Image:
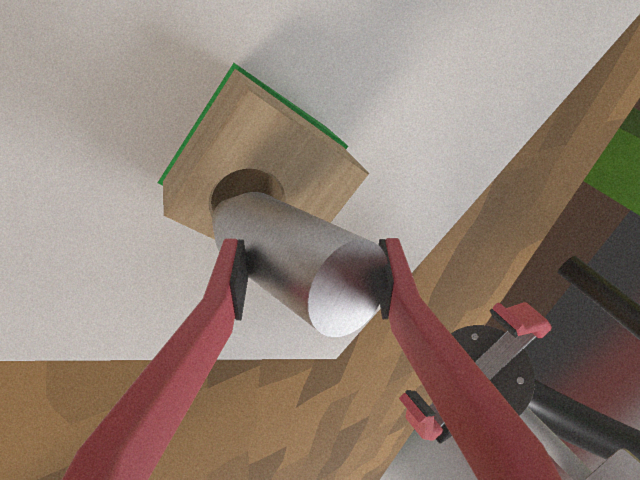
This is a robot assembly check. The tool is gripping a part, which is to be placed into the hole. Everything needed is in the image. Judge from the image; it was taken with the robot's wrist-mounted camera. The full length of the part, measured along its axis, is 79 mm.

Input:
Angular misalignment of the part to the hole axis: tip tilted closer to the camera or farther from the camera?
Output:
Farther
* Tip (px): x=230, y=217
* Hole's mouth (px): x=248, y=203
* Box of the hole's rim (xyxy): [211, 169, 282, 233]
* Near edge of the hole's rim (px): x=238, y=171
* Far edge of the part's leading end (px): x=236, y=233
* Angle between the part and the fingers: 39 degrees
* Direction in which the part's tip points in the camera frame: [-0.60, -0.30, 0.74]
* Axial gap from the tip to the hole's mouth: 7.1 mm
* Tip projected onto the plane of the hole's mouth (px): x=228, y=209
